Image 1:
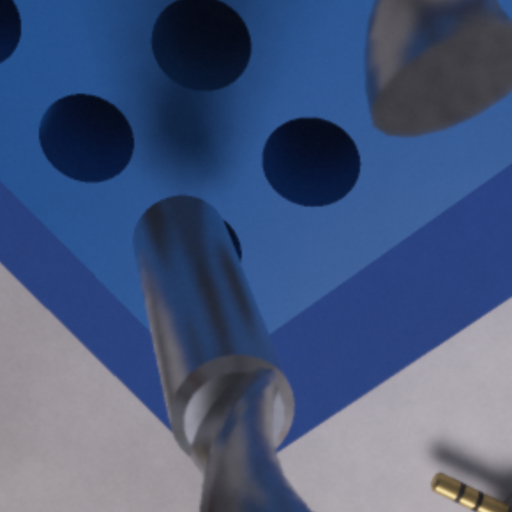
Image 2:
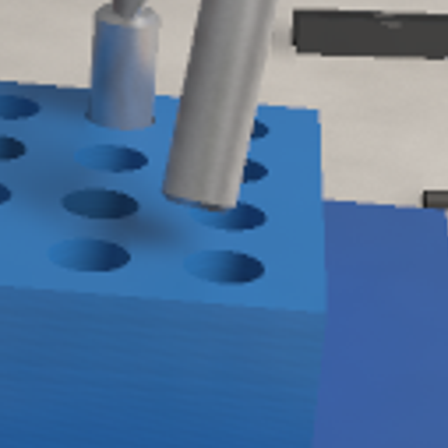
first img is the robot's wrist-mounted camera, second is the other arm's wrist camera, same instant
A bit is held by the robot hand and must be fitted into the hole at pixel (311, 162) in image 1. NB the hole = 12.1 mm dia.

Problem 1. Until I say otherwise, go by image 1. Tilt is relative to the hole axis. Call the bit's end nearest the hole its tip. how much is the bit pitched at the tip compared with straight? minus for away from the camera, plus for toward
-12°

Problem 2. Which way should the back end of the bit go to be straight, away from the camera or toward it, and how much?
Away from the camera, 12 degrees.

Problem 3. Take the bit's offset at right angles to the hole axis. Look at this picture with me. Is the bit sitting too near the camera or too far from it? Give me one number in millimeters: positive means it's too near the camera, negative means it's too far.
-11.3 mm

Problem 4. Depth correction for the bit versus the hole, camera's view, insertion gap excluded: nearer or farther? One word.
nearer

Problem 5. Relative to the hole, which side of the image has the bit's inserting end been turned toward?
Left
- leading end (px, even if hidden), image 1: [178, 236]
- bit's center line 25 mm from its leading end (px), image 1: [206, 326]
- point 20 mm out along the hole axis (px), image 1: [290, 242]
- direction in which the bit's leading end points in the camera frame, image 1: [-0.19, -0.25, 0.95]
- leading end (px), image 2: [196, 206]
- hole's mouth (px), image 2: [227, 215]
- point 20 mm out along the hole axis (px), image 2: [238, 94]
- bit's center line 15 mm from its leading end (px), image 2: [217, 106]
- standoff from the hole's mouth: 7.6 mm
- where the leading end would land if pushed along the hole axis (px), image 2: [192, 253]
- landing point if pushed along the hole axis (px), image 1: [191, 207]

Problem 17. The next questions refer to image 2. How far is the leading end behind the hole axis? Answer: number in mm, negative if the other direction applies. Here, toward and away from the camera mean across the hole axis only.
-15.9

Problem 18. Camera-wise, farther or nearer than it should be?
Nearer

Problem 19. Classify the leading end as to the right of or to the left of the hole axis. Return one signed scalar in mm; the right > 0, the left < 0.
-4.8

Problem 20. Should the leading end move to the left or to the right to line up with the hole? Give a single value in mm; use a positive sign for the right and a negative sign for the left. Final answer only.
+4.8
